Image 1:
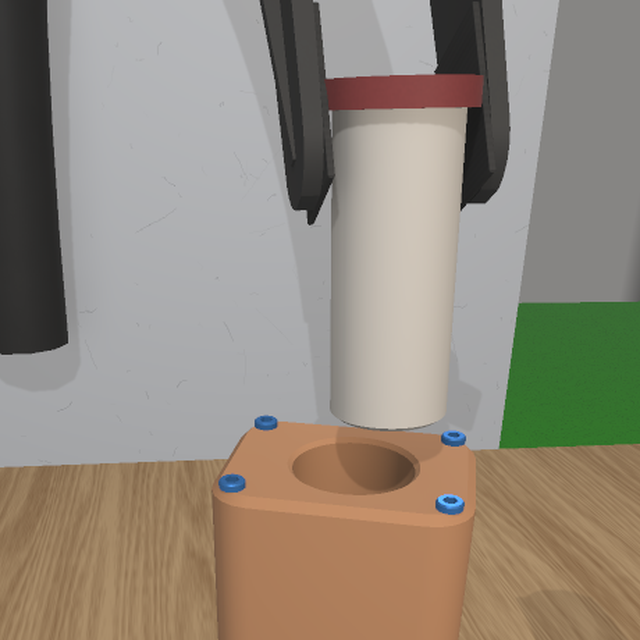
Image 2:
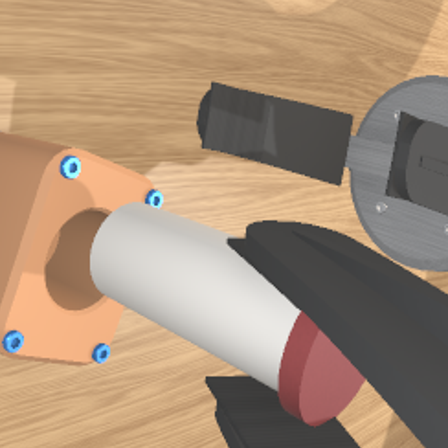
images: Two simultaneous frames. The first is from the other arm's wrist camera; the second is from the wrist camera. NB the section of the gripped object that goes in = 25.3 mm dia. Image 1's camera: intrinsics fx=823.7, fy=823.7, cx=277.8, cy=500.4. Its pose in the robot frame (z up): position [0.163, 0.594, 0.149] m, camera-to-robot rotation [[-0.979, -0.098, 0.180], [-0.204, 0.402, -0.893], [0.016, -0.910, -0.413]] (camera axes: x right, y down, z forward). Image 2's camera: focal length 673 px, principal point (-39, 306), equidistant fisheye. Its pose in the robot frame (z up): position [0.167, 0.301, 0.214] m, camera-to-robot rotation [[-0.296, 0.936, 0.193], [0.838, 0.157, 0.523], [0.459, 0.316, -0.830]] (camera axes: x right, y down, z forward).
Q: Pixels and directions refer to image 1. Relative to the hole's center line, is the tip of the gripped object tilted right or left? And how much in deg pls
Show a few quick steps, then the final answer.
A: Tip at (387, 413)
50 mm back along its center line: (396, 169)
If it were straight, that would be at (404, 170)
The difference has a component of 7.3 px left
At about 5.23 px/mm, that's 7.3 / 5.23 = 1.4 mm
Its tail end leans asin(1.4 / 50) = 2° that way, so its tip points right
So: Right, 2°

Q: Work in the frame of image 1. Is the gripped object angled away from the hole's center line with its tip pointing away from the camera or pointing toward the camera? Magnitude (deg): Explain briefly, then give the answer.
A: If it were straight, the gripped object would be seen about 68° from end-on
It's seen about 71° from end-on
Its tail end leans 71 - 68 = 3° away from the camera, so its tip points toward the camera
So: Toward, 3°
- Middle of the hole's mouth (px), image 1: (353, 464)
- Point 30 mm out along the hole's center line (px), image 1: (359, 335)
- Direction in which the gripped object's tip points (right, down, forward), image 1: [0.02, 0.91, 0.42]
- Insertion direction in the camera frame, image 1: [0.00, 0.88, 0.48]
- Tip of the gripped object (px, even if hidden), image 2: (126, 250)
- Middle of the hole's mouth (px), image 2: (88, 262)
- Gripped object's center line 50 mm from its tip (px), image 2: (284, 323)
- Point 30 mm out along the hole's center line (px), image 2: (171, 298)
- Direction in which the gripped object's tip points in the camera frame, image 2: [-0.46, -0.35, 0.81]
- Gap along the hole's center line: 12.5 mm
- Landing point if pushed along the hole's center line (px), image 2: (93, 237)
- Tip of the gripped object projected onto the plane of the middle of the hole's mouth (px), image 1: (383, 464)

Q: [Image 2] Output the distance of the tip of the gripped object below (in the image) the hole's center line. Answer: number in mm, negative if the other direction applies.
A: -6.7
